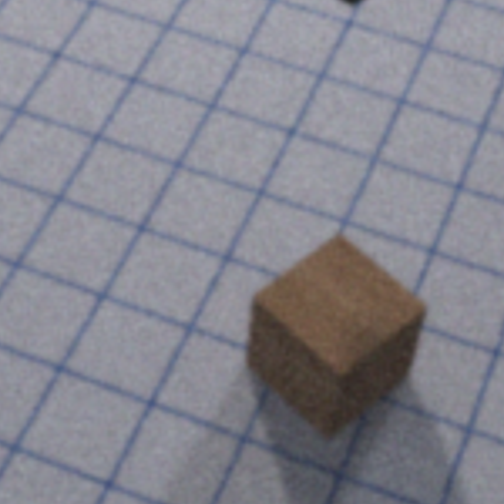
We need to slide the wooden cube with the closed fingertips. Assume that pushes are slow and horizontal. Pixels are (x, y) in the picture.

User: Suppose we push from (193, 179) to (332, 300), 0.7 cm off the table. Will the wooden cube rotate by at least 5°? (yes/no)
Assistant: yes
